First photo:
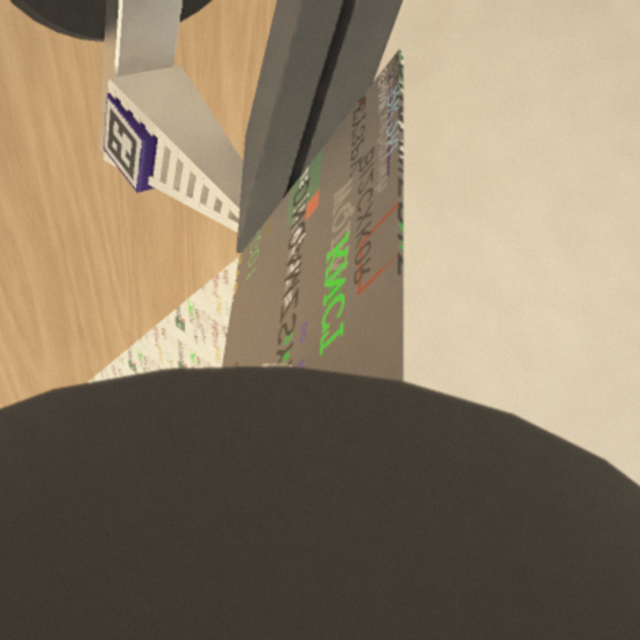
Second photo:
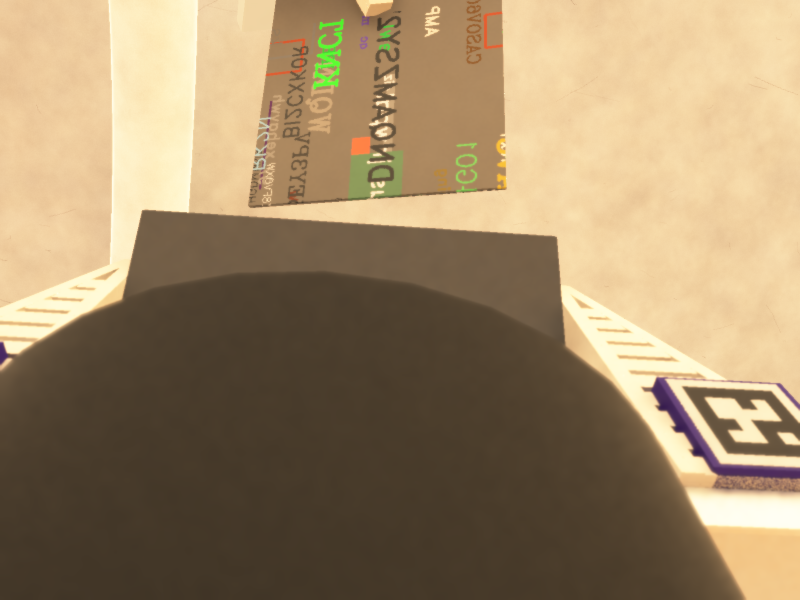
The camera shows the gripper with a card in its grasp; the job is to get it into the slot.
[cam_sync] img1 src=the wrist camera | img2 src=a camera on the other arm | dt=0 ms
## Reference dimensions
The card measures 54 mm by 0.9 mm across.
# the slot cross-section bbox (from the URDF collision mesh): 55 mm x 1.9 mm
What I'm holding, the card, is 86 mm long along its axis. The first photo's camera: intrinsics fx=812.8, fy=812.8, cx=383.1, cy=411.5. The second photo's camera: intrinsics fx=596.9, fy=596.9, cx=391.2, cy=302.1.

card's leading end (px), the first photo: (310, 166)
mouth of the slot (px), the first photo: (319, 101)
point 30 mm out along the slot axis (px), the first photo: (318, 223)
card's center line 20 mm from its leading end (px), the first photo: (302, 249)
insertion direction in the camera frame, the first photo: [-0.04, -0.84, 0.54]
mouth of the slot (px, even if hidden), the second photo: (336, 239)
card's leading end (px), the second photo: (371, 198)
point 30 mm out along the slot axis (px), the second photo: (346, 116)
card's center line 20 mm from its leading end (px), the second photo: (376, 115)
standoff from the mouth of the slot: 9.8 mm
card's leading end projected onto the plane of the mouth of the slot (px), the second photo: (368, 241)
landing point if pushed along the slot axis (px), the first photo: (311, 130)

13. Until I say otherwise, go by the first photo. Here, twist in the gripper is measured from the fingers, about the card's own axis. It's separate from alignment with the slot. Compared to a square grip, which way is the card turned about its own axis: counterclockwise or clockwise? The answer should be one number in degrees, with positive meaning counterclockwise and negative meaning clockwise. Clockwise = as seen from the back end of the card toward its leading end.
-30

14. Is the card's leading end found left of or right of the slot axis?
left

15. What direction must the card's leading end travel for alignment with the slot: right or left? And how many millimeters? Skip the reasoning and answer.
1.4 mm right

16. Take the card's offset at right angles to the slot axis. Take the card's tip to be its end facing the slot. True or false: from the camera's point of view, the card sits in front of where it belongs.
False

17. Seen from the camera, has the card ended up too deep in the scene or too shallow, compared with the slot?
Too deep

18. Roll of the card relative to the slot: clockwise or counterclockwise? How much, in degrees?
16 degrees clockwise
